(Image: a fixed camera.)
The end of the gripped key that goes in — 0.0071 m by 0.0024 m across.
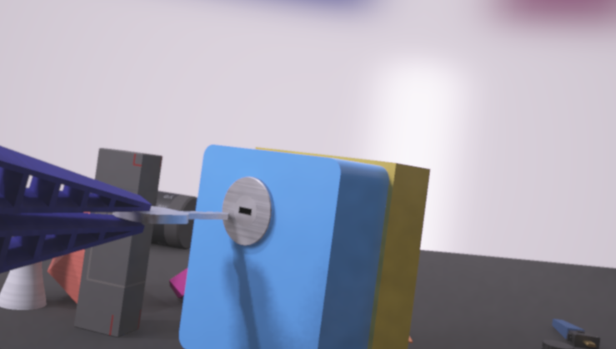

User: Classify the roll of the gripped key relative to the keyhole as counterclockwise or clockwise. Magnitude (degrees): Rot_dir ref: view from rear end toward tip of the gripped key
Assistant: 0°
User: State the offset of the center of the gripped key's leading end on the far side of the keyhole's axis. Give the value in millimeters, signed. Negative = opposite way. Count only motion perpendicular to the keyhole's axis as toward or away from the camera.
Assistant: +11
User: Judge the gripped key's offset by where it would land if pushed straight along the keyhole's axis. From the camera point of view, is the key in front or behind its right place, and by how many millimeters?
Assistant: Behind, 11 mm
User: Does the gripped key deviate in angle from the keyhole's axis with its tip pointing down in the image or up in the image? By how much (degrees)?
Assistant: 0°
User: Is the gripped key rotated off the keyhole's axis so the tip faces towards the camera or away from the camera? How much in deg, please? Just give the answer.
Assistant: 1° away
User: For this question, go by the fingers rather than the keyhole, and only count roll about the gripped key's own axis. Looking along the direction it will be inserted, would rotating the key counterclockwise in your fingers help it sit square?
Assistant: No
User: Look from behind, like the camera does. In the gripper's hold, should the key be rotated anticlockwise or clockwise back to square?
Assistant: It should be rotated clockwise by 16 degrees.
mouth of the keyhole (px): (245, 211)
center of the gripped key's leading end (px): (227, 215)
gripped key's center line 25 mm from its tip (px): (181, 214)
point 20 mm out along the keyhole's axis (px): (209, 209)
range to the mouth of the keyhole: 24.7 cm
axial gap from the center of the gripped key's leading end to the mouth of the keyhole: 0 mm
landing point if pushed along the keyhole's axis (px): (227, 215)
